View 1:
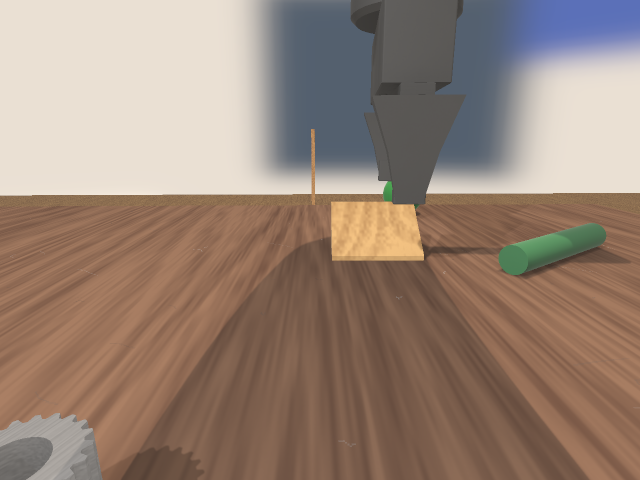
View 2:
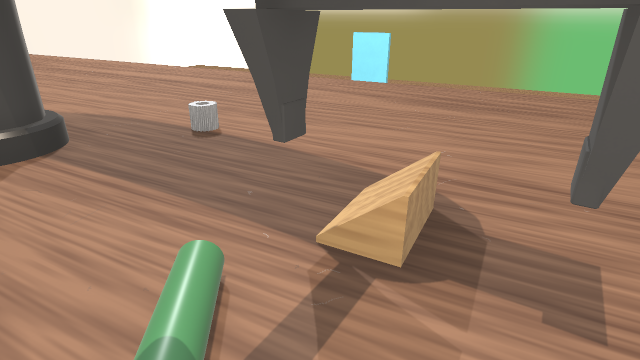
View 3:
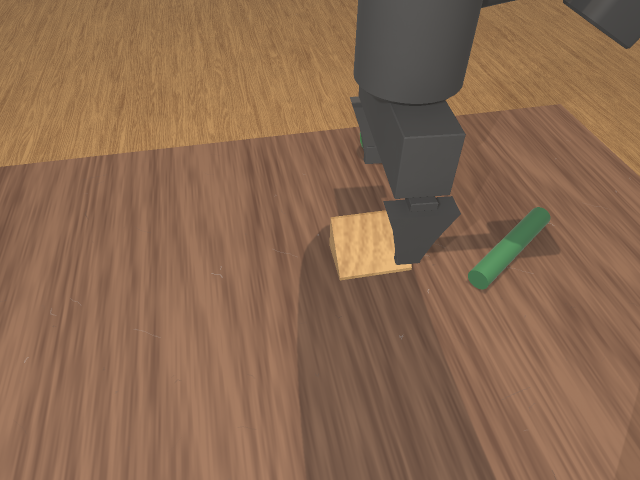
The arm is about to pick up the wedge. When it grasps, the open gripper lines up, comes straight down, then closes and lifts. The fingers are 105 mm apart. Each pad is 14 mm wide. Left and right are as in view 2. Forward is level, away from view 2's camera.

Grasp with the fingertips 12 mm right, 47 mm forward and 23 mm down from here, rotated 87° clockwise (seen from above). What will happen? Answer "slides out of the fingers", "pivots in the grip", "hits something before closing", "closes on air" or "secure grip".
hits something before closing
